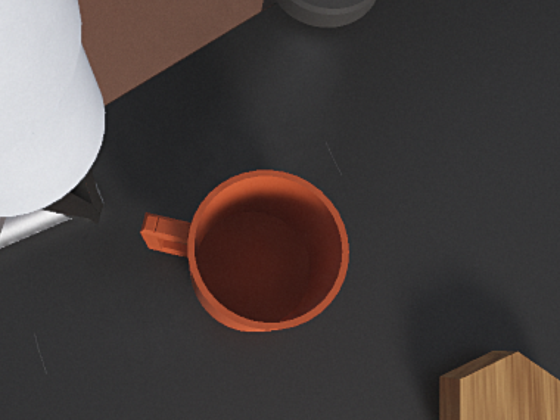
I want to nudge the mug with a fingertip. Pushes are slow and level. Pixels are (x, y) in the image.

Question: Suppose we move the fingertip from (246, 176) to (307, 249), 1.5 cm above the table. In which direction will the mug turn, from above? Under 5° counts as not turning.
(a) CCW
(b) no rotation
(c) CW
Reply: c
